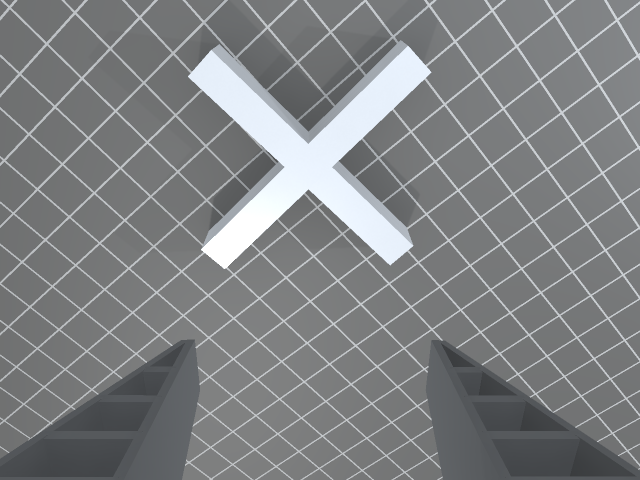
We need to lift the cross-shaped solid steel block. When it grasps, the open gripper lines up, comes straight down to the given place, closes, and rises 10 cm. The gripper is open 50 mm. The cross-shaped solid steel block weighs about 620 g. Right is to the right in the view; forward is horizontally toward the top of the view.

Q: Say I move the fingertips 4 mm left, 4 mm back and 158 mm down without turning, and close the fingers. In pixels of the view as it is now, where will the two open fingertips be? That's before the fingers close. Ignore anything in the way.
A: (253, 161) and (358, 161)

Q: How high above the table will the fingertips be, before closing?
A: 7 mm

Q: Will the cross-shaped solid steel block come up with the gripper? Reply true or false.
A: true

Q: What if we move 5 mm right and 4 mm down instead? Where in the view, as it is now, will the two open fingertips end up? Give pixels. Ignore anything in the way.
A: (222, 352) and (447, 353)

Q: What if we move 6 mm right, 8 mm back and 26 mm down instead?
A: (243, 327) and (431, 327)
